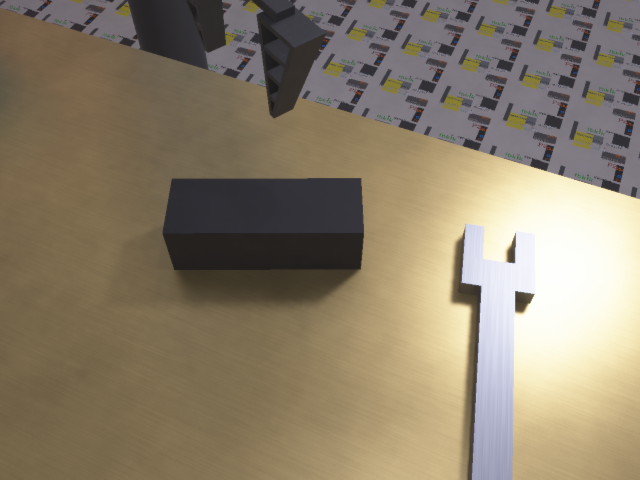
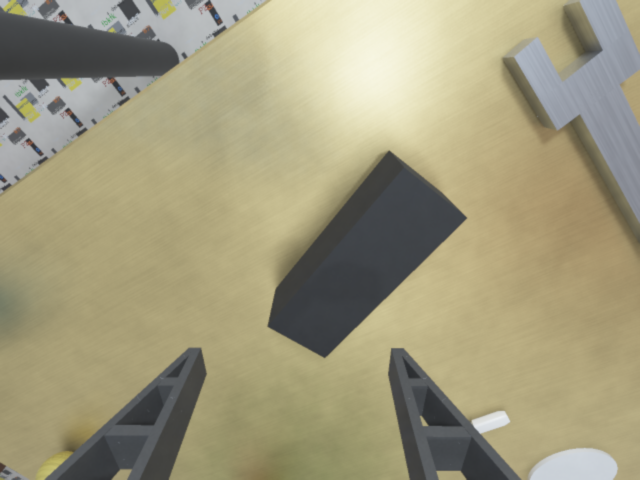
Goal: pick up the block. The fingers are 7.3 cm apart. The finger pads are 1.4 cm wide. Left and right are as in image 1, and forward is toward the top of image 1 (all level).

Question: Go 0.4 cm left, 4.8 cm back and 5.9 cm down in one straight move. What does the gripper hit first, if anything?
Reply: Nothing
